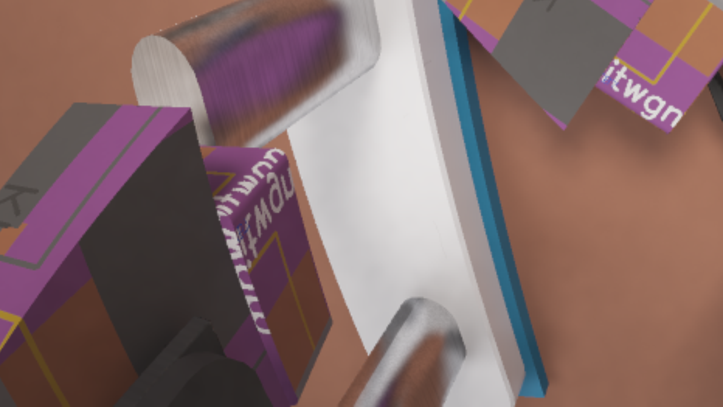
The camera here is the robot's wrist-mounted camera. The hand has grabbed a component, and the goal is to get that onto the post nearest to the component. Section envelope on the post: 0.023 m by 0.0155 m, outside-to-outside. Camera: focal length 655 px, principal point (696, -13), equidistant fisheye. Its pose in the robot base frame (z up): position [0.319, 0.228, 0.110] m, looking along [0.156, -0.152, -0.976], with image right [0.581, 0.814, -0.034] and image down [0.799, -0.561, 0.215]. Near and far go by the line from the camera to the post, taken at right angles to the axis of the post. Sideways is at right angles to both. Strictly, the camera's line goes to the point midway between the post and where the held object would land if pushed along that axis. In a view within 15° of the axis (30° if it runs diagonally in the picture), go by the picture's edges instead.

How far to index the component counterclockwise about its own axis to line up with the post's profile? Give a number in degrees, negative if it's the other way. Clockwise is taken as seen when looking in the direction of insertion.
+4.6

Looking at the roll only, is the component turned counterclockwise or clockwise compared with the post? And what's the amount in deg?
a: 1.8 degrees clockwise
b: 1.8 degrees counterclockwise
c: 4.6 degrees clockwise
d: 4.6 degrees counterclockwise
c

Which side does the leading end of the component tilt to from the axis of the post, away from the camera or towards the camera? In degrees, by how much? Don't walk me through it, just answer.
11.0 degrees away

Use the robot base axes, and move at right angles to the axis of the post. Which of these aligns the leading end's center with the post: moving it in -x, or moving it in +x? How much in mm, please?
19.8 mm -x

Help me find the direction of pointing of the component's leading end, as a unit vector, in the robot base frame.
[-0.10, -0.18, -0.98]

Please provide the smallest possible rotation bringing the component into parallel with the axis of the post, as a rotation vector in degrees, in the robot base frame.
[11, -6, 0]

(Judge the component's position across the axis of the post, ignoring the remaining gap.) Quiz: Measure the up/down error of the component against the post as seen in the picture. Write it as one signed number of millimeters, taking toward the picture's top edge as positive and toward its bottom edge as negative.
-19.8 mm

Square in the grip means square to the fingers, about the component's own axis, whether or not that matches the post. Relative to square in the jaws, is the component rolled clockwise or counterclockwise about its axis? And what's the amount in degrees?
0.1 degrees counterclockwise

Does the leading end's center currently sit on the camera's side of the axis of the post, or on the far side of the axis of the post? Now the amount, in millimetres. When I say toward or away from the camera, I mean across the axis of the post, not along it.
1.7 mm to the camera's side

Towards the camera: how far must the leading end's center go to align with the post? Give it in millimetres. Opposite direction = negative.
-1.7
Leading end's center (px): (245, 240)
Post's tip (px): (172, 115)
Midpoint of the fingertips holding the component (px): (163, 354)
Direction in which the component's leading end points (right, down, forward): [-0.17, -0.18, 0.97]
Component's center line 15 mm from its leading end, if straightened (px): (181, 300)
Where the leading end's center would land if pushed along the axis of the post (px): (256, 229)
